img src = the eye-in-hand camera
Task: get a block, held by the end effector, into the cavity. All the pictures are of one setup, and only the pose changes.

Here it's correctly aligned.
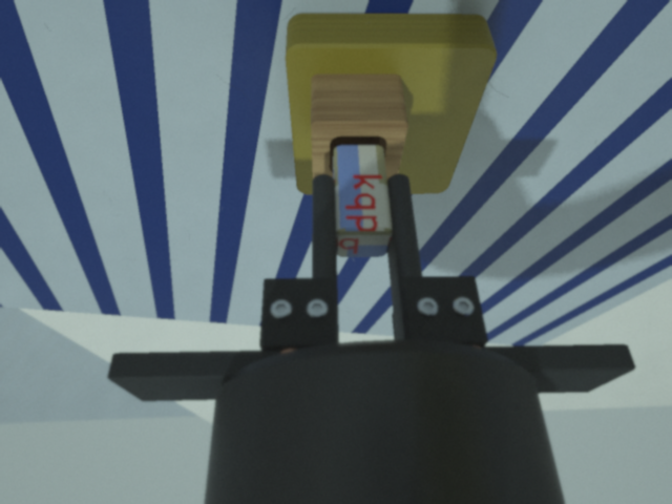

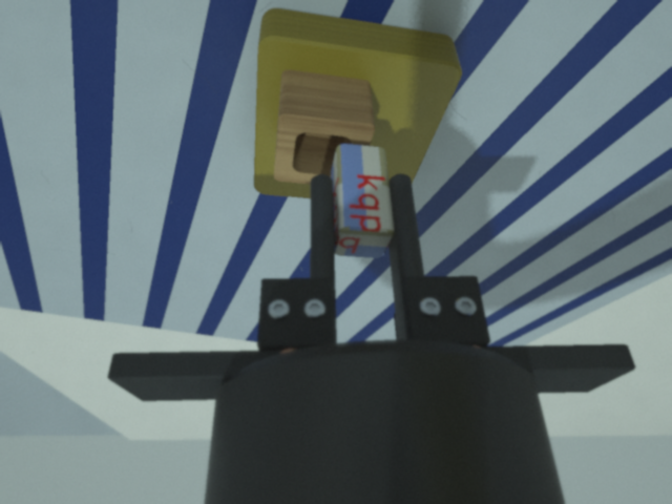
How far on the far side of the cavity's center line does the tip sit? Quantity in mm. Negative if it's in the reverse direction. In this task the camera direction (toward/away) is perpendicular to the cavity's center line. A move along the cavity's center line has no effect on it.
1
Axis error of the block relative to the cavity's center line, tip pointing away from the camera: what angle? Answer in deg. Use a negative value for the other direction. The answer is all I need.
-3
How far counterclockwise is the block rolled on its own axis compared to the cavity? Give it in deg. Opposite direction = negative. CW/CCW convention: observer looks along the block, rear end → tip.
1
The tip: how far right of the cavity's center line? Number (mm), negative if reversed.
11
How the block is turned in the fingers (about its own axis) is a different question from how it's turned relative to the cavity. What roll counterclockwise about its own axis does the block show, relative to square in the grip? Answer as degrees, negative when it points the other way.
-8
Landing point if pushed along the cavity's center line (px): (357,155)
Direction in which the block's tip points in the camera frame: [-0.02, -0.86, 0.51]

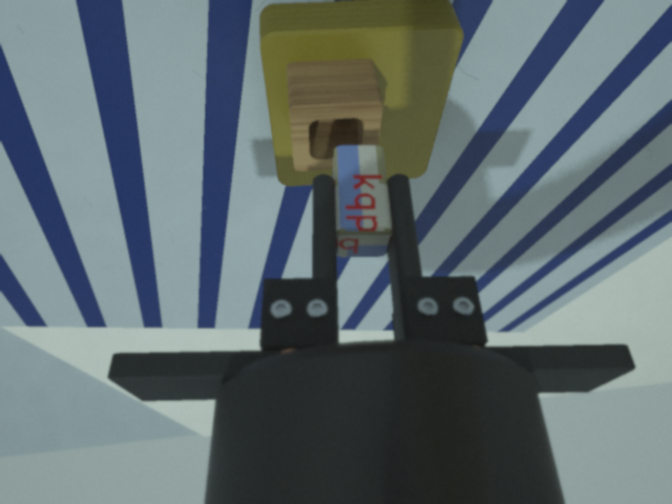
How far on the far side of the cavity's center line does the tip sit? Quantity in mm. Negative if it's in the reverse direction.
1
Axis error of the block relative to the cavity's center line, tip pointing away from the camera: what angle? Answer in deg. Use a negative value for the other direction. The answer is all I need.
-1
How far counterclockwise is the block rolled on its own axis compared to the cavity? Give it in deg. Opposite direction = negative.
0
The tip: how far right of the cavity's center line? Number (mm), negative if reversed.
6
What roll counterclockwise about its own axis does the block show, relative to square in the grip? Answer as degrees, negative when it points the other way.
0
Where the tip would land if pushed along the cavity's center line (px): (353,138)
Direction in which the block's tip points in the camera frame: [-0.02, -0.86, 0.51]

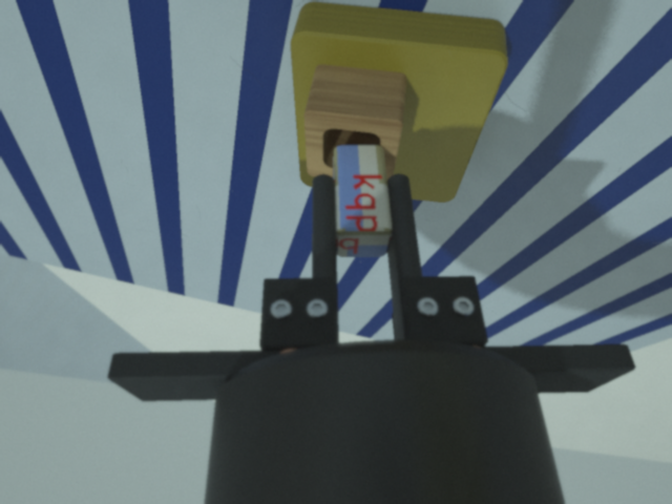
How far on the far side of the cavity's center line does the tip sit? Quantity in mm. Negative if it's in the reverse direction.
2
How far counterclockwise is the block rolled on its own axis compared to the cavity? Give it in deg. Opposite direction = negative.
0
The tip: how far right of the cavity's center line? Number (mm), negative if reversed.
2
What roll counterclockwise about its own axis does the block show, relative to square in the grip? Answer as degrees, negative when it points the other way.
0
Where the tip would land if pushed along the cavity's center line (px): (358,158)
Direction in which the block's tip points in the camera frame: [-0.02, -0.86, 0.51]

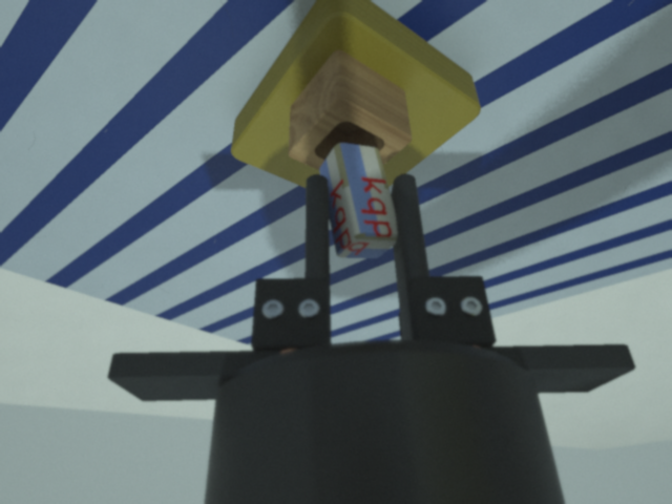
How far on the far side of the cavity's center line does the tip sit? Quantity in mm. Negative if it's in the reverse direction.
2
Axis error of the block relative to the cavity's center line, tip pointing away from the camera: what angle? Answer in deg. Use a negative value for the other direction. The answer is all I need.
-8
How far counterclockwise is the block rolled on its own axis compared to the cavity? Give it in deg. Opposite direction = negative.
11
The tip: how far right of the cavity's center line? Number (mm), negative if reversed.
0
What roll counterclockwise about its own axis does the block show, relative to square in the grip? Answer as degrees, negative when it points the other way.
-24
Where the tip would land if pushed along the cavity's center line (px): (348,152)
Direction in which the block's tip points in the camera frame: [-0.18, -0.90, 0.39]

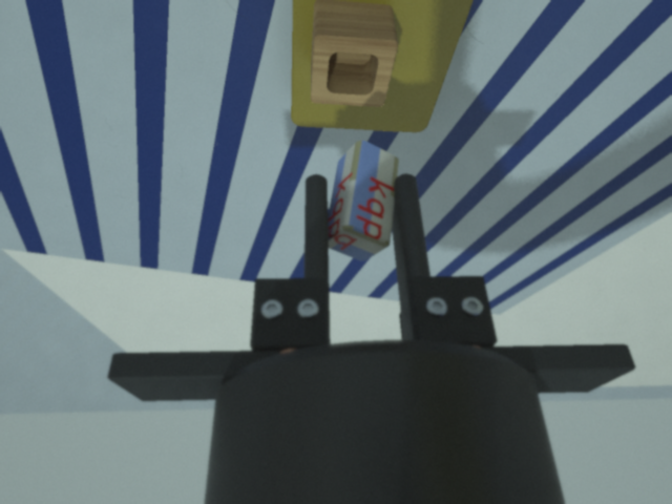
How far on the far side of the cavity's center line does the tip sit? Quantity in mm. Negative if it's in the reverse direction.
0
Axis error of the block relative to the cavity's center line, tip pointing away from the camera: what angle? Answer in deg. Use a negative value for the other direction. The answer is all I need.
-2
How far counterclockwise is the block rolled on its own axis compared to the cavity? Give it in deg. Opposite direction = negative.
-24
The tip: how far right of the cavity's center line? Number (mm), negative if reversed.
3
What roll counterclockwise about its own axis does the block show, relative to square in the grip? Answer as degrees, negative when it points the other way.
-28
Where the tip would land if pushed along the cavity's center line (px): (361,73)
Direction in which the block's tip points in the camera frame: [0.15, -0.87, 0.47]

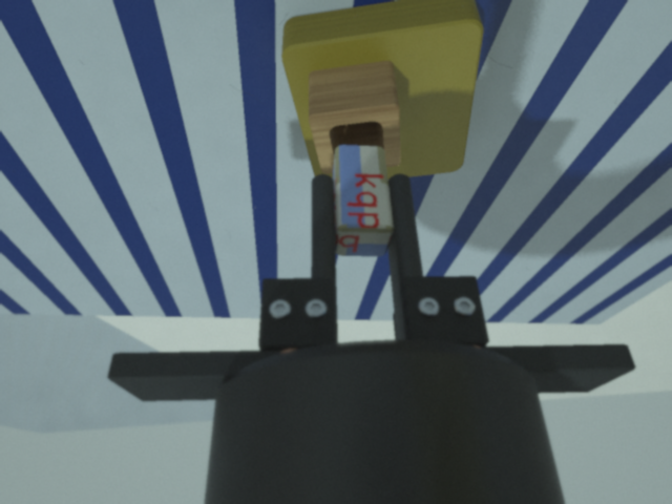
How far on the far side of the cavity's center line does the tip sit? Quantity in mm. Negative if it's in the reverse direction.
-4
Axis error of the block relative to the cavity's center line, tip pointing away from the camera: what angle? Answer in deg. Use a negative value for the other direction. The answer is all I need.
3
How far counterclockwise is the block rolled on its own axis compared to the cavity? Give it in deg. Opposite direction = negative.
-13
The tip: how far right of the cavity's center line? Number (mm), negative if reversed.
0
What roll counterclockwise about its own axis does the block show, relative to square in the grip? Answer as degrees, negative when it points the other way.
-3
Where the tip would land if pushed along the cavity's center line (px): (356,134)
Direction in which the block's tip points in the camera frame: [-0.02, -0.83, 0.55]

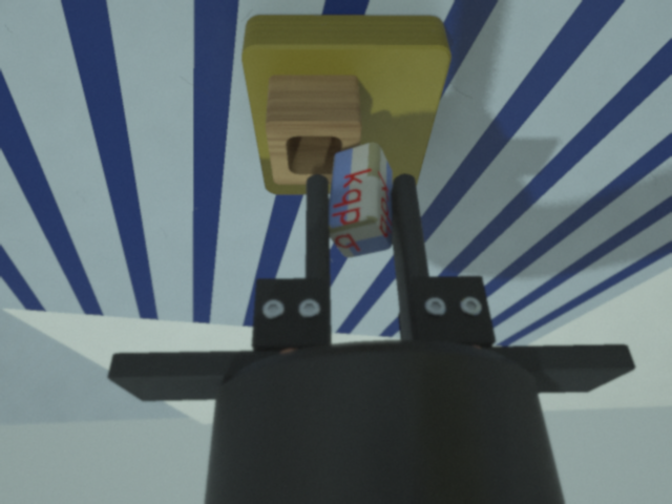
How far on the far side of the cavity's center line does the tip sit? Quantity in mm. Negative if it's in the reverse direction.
1
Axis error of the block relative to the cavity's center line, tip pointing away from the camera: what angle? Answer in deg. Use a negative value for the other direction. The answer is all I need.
7
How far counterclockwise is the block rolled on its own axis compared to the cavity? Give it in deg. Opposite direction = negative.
26
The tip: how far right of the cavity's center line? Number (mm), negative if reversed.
15
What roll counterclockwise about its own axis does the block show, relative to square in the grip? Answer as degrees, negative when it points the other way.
26
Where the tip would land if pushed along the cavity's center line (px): (362,156)
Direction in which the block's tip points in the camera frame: [0.08, -0.79, 0.61]
